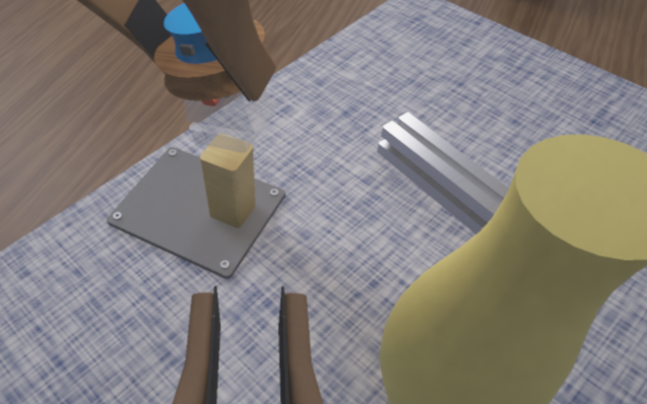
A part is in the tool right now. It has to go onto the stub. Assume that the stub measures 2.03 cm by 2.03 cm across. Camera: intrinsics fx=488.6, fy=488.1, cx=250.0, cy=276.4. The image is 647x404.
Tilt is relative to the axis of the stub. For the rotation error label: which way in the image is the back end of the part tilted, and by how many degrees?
Left, 11°
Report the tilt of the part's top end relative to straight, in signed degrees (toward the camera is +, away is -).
-5°
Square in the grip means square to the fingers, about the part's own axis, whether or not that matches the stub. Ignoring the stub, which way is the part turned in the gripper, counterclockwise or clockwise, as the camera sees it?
It's turned counterclockwise in the gripper.
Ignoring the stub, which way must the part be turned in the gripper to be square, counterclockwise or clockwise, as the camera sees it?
It must be turned clockwise in the gripper.
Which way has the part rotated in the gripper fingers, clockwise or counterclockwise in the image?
Counterclockwise
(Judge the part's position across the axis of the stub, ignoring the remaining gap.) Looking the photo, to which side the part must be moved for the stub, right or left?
Left
